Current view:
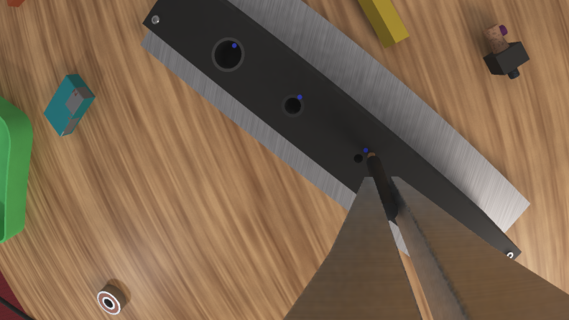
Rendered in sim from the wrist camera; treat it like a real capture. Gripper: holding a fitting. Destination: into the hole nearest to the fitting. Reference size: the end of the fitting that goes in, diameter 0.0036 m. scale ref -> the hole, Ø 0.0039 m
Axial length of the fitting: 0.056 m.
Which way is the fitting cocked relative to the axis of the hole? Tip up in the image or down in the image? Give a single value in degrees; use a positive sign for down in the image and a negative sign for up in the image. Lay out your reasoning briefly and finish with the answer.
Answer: Tip at (371, 156)
50 mm back along its center line: (385, 203)
If it were straight, that would be at (385, 194)
The difference has a component of 9.0 px down in the image
At about 3.07 px/mm, that's 9.0 / 3.07 = 2.9 mm
Its rear end leans asin(2.9 / 50) = 3° that way, so its tip points up in the image
So: -3

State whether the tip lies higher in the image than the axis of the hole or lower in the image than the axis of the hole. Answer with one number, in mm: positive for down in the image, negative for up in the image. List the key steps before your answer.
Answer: Tip at (371, 156), hole at (358, 158)
Gap along the axis ≈ 0.6 mm
Pushed straight in, it lands at (371, 155)
Its miss has a component of 2.8 px up in the image
Scale that way ≈ 2.22 px/mm
Offset = 2.8 / 2.22 = 1.3 mm
So: -1.3

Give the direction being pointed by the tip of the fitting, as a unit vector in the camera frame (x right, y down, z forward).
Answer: [0.00, -0.30, 0.95]
